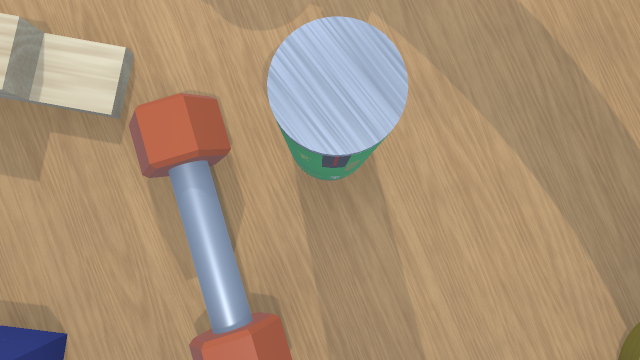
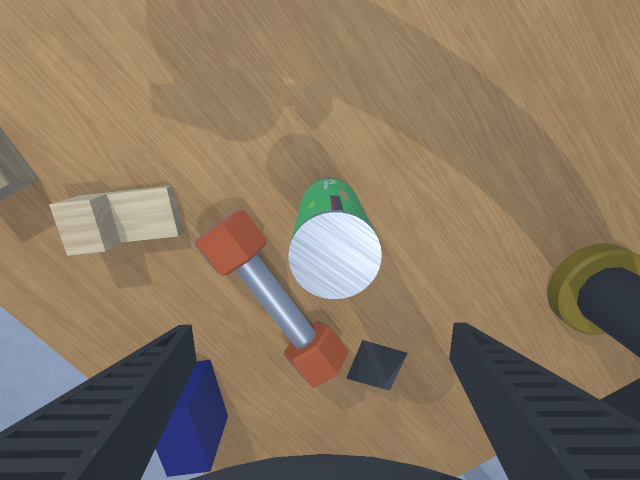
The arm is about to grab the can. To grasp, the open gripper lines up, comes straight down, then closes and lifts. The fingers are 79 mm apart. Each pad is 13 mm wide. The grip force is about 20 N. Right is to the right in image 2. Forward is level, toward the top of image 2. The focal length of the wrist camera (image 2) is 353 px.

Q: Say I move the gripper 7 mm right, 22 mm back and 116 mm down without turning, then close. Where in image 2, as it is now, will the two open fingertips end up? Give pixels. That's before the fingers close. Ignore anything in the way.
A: (271, 265) and (394, 264)

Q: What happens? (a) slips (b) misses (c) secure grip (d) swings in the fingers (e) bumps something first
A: c

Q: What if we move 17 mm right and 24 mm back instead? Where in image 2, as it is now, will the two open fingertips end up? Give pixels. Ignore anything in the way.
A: (252, 406) and (493, 405)

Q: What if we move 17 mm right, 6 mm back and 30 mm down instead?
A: (264, 311) and (465, 309)

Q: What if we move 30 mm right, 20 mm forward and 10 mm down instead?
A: (291, 271) and (541, 269)

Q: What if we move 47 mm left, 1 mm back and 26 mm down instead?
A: (93, 305) and (301, 303)
